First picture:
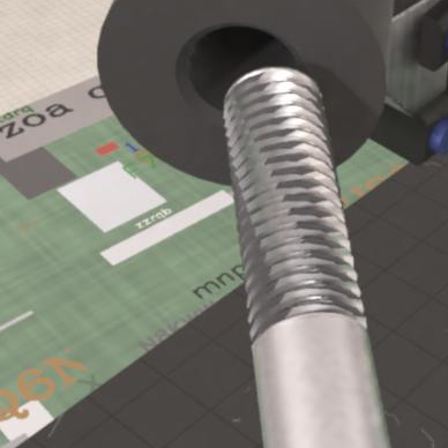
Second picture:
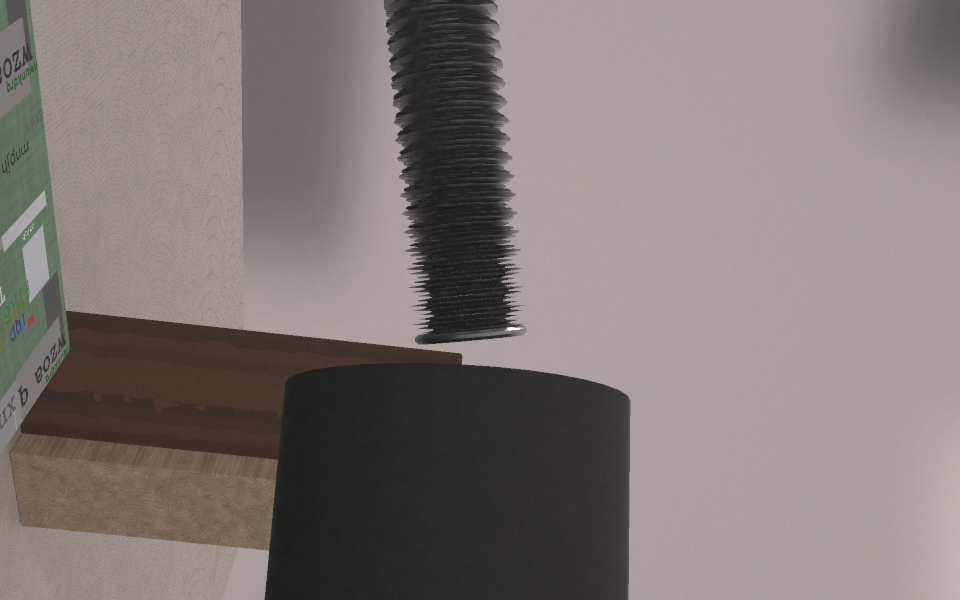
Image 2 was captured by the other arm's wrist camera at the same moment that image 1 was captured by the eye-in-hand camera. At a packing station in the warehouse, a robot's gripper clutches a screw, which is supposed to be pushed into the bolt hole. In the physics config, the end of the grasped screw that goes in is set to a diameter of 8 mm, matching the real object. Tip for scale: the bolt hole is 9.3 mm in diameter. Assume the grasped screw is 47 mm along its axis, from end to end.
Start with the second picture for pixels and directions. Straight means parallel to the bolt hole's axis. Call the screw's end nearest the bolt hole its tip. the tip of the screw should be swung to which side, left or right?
left
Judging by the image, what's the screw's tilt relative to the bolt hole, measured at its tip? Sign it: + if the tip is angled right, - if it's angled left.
8.1°
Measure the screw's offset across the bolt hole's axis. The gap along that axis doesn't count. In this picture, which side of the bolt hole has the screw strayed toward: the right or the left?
It has strayed toward the right.
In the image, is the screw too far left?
No
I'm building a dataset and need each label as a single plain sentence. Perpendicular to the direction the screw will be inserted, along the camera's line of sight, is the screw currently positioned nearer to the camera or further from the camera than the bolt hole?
It is positioned nearer to the camera.
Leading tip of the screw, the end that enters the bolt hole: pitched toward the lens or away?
Away
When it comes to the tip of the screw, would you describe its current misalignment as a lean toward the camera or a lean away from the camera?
Away
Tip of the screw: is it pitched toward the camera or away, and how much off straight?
Away, 13.6°
